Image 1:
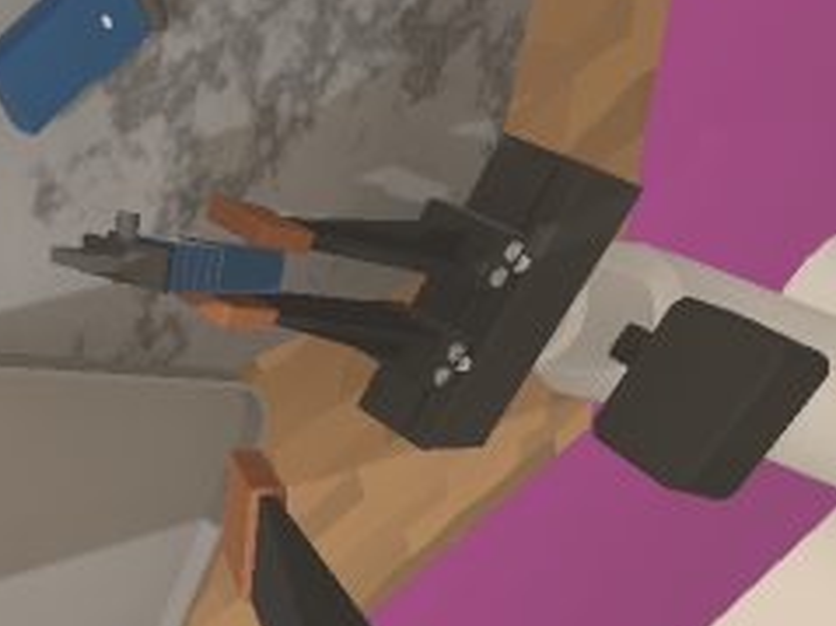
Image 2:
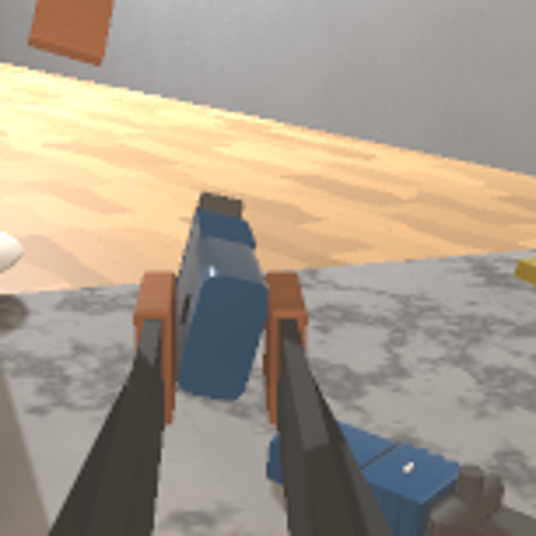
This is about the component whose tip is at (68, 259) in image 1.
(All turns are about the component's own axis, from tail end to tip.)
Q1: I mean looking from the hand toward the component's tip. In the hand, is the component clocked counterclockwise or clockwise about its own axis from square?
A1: clockwise
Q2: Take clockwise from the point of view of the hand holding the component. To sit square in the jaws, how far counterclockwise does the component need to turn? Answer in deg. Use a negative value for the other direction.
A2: 15
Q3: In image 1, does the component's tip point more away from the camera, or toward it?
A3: toward
